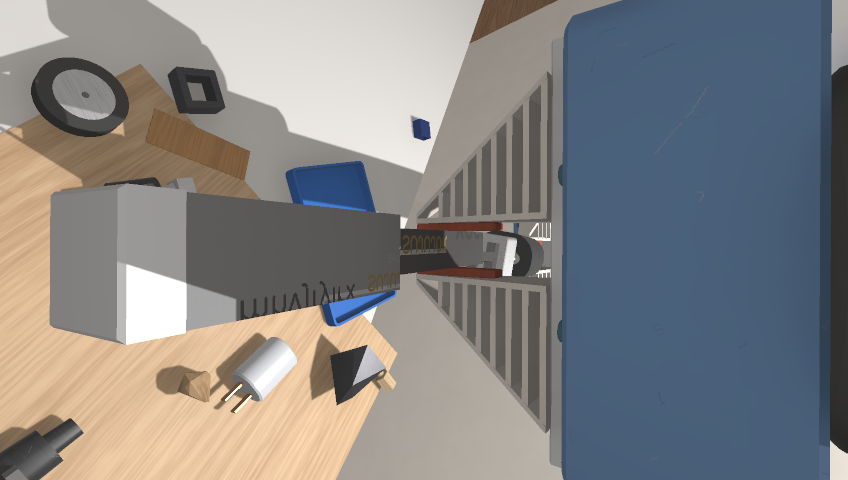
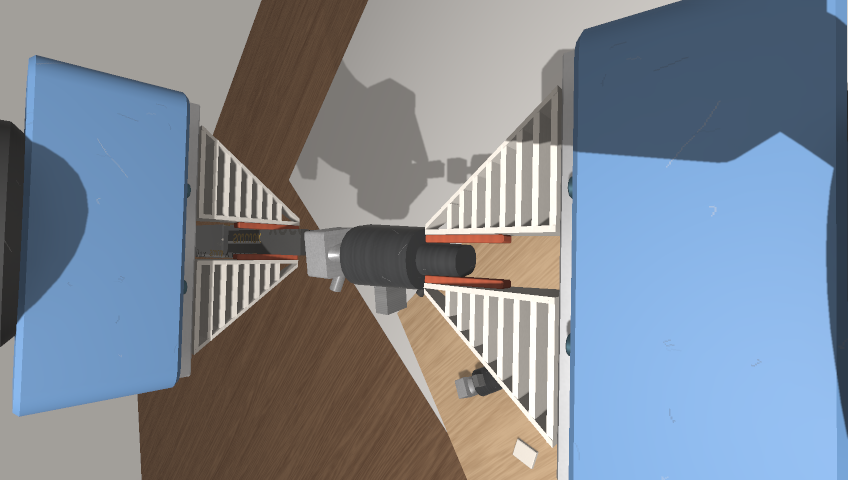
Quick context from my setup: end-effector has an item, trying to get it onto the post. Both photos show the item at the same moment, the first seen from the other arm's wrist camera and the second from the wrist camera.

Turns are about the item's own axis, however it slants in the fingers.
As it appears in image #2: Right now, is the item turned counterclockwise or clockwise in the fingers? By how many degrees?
Counterclockwise, 9 degrees
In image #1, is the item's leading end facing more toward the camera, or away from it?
Toward
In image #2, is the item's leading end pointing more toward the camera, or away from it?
Away
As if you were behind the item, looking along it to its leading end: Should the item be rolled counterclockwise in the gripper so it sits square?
No
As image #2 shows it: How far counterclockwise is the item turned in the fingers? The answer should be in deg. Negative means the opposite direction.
9
